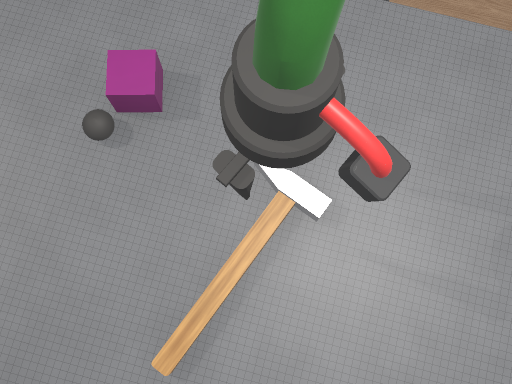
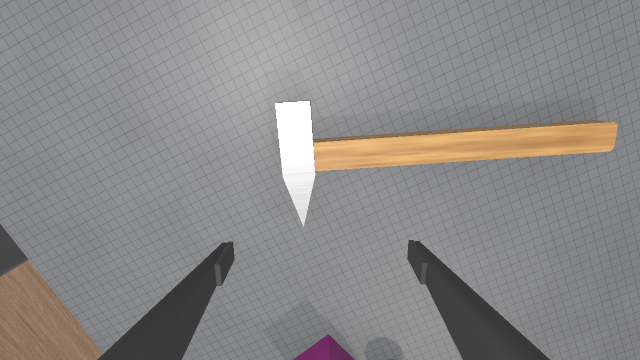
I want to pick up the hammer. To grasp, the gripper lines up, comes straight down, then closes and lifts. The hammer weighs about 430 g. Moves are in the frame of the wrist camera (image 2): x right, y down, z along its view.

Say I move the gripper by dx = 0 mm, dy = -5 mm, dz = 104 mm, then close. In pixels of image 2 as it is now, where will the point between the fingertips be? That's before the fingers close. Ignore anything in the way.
[320, 214]

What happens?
The fingers miss it, and close on air.

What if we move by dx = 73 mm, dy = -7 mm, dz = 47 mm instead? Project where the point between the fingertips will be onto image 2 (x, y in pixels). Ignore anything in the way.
[441, 221]

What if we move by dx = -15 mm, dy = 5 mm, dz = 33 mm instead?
[294, 245]
